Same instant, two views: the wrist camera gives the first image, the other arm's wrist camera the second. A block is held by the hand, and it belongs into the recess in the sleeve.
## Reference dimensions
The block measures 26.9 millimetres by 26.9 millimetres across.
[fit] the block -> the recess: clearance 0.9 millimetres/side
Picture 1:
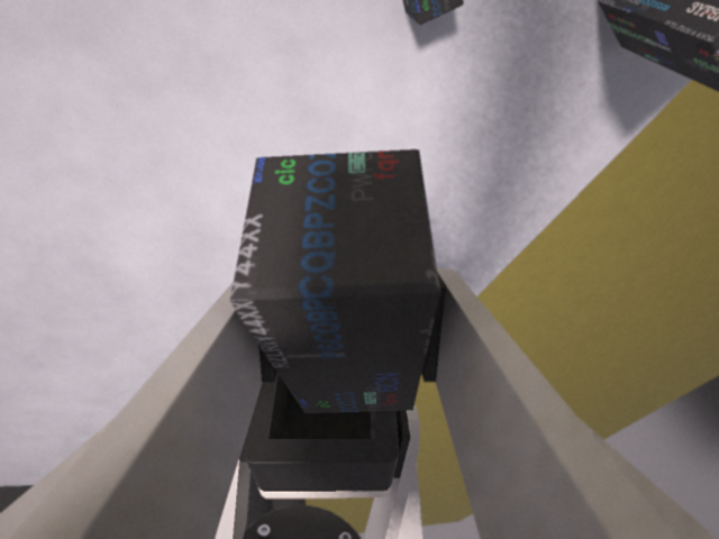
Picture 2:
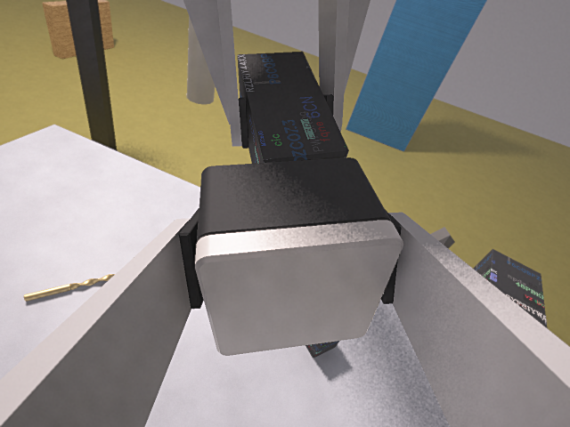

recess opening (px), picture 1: (324, 390)
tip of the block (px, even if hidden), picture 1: (358, 361)
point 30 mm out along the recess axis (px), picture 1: (320, 327)
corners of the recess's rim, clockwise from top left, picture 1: (282, 348), (372, 349), (375, 438), (268, 439)
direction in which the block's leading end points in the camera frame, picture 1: [0.05, 0.55, 0.84]
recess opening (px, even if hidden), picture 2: (281, 219)
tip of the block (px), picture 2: (303, 186)
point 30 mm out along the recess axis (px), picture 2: (269, 162)
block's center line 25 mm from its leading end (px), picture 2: (286, 135)
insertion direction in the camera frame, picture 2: [0.15, 0.68, -0.72]
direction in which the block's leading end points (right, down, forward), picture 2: [0.21, 0.81, -0.55]
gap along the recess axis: 15.1 mm
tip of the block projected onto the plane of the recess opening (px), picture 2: (312, 216)
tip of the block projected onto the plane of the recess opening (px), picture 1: (357, 389)
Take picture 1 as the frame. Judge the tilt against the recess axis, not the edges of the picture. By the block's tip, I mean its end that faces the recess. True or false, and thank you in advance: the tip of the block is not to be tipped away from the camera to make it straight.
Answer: True
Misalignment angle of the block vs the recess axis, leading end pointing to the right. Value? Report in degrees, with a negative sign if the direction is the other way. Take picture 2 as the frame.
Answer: 1
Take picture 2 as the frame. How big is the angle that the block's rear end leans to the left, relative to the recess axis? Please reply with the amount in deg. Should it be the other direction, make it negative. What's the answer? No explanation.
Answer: 1
